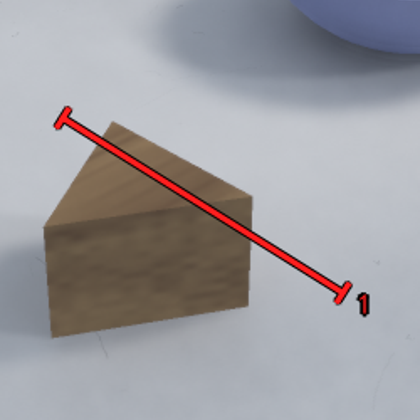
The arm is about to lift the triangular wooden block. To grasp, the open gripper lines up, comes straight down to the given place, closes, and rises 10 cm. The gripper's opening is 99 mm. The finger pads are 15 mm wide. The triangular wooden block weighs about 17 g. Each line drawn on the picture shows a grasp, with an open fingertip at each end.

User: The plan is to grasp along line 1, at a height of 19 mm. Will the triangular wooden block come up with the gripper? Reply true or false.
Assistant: true
